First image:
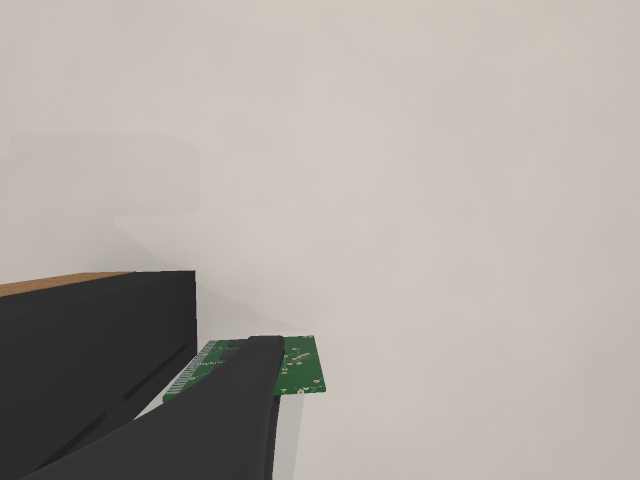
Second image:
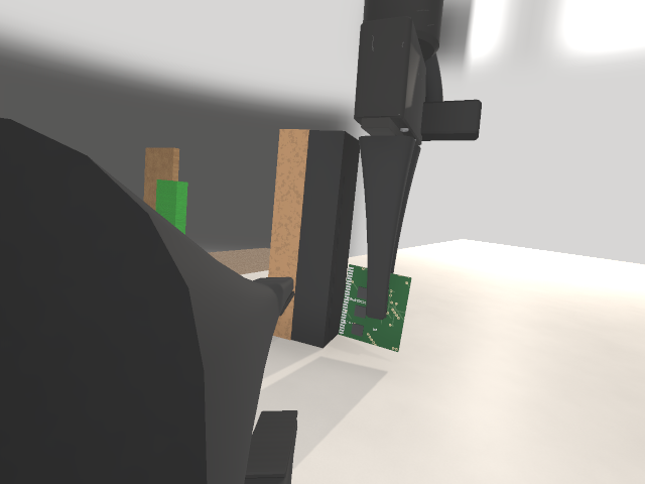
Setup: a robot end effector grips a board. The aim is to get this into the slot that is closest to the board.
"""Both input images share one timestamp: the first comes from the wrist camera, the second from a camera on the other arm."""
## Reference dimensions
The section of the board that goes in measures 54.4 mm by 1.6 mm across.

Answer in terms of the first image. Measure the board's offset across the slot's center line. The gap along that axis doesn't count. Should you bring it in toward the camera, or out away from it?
Out away from it

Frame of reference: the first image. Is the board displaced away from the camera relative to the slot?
No

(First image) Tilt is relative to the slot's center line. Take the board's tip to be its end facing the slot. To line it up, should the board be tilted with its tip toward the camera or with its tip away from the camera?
Tilt it 3° with its tip away from the camera.

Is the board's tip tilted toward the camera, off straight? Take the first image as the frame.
Yes.

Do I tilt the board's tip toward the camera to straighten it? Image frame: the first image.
No.
